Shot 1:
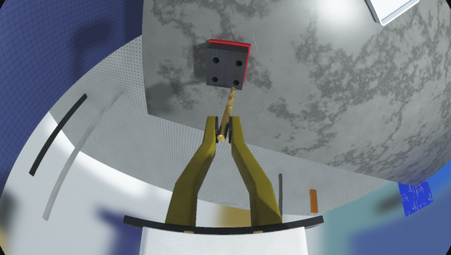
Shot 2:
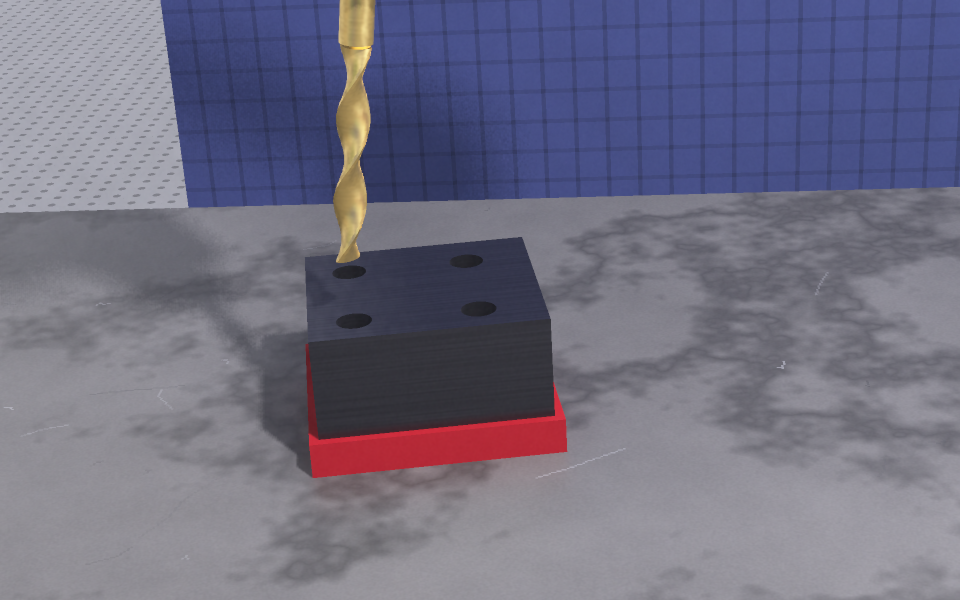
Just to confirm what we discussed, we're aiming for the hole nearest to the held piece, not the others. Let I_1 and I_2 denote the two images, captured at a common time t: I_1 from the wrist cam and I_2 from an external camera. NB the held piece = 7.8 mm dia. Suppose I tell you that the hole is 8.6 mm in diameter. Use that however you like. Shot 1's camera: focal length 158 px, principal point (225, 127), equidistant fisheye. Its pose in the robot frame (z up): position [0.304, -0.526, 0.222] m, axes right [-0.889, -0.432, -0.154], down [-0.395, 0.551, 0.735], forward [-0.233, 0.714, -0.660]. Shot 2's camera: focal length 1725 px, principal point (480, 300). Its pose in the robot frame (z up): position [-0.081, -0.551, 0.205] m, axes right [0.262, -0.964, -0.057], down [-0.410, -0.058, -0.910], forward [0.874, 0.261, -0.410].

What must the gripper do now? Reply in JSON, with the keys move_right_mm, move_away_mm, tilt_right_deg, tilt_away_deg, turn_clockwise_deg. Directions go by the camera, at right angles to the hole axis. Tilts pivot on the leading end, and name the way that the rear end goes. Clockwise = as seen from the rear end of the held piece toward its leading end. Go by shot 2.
{"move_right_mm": 0.0, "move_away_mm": -0.9, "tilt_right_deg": -7, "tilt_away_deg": -1, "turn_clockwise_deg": 0}
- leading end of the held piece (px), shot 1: (234, 88)
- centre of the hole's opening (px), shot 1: (236, 82)
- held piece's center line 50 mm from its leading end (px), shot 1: (228, 110)
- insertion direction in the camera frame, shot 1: [0.15, -0.74, 0.66]
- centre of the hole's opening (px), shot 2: (353, 321)
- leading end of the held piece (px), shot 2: (348, 258)
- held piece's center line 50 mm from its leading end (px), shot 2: (355, 49)
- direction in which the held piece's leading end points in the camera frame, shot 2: [-0.06, 0.92, 0.38]
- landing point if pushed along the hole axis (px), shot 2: (353, 319)
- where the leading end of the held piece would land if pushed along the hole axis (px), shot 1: (235, 82)
